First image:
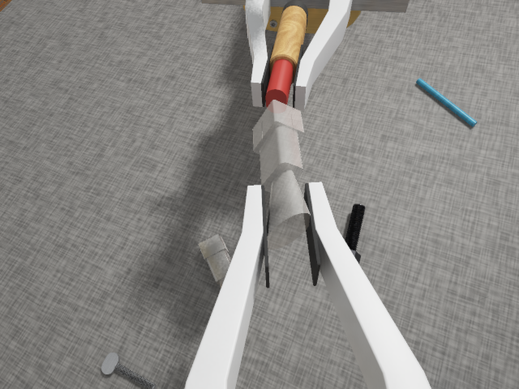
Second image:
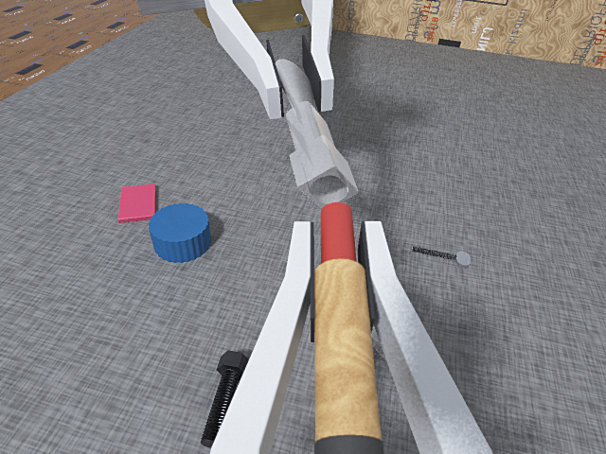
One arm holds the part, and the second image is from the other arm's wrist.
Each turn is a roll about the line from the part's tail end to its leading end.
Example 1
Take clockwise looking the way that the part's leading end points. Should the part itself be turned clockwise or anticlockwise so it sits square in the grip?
Anticlockwise
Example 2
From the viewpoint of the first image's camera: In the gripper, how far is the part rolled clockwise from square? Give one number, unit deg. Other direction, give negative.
31
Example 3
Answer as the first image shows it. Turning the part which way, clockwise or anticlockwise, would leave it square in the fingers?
Anticlockwise
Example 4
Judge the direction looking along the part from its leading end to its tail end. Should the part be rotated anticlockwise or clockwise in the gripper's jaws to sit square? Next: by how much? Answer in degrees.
Clockwise, 31°
